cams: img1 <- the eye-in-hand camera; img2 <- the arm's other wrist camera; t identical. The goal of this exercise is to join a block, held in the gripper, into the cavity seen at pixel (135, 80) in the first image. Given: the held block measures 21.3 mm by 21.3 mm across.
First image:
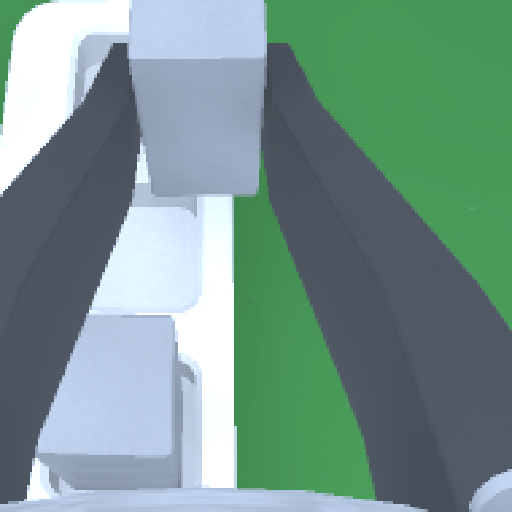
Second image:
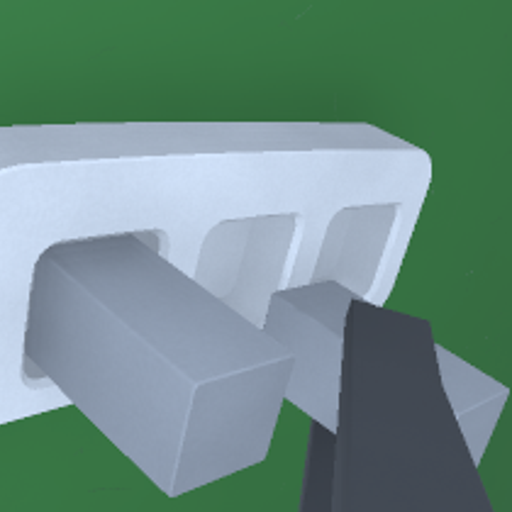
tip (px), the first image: (204, 149)
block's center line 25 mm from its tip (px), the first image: (201, 86)
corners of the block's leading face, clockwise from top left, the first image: (153, 104), (254, 103), (257, 195), (151, 196)
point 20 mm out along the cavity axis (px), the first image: (129, 27)
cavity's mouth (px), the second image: (354, 259)
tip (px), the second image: (292, 325)
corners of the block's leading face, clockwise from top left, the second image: (271, 291), (334, 278), (311, 355), (250, 374)
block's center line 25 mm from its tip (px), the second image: (373, 379)
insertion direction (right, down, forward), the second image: [-0.74, -0.50, 0.45]
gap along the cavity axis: 0.4 mm
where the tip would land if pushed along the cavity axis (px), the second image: (291, 324)
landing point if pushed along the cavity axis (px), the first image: (204, 150)

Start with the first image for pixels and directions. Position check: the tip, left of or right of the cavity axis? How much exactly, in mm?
13.4 mm right

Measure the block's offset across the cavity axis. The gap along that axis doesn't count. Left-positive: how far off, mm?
-13.4 mm

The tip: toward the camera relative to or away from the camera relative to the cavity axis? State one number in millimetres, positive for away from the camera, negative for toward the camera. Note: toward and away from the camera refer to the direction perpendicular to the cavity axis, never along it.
-17.9

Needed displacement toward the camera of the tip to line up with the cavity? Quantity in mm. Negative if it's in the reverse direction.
-17.9

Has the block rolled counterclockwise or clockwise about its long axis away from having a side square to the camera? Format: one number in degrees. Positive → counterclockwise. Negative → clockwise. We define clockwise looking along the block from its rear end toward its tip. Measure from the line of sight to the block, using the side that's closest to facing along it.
-2

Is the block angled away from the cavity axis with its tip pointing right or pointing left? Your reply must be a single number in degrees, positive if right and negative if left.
1

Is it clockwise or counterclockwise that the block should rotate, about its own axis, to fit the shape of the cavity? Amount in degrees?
0°

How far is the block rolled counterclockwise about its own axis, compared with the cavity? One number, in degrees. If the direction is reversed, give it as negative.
0

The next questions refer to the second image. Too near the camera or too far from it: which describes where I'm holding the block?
Too near the camera.

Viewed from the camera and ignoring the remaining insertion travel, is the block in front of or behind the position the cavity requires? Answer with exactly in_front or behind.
in_front

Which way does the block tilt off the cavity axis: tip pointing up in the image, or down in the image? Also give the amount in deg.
1° down
